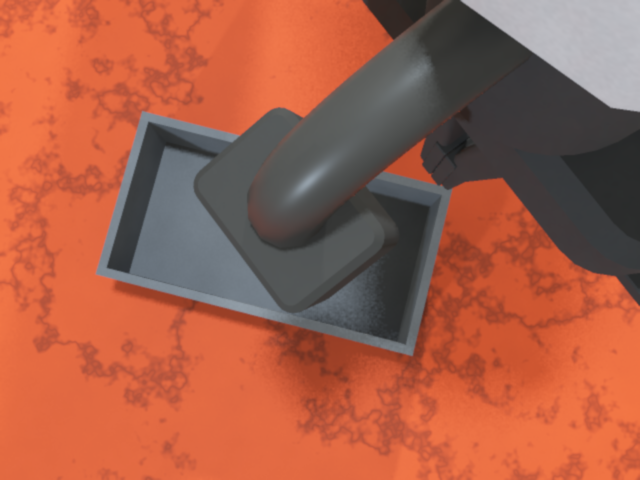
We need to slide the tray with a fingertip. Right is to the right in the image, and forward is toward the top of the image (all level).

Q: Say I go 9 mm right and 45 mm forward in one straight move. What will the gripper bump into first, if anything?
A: Nothing
